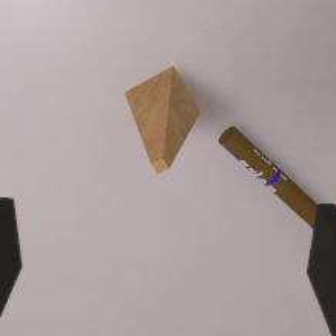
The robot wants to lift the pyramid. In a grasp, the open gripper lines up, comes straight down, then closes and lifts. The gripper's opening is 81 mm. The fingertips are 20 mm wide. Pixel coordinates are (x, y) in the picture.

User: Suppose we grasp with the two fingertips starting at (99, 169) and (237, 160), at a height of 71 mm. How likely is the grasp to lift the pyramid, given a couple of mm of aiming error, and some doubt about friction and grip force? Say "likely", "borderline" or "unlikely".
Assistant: borderline
